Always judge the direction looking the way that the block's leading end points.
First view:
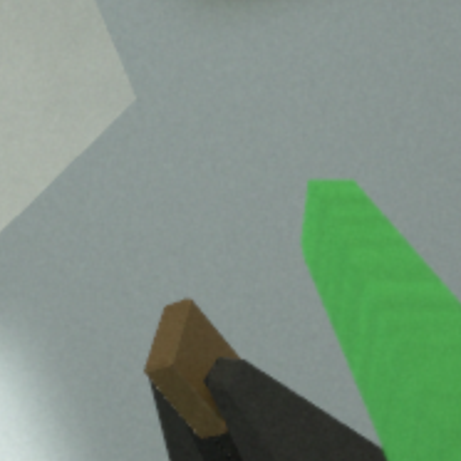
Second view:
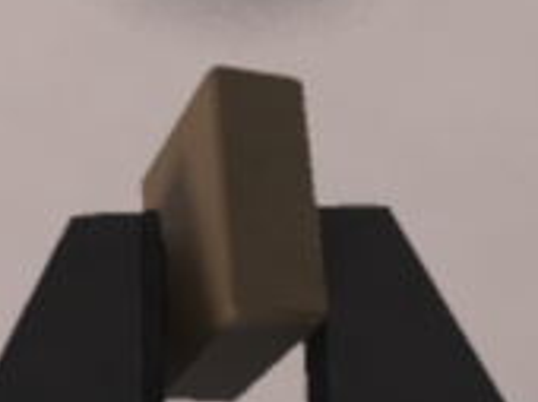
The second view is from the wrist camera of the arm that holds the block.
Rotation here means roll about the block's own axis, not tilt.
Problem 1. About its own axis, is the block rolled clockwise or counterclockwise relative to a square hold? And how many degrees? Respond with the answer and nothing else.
clockwise, 22°
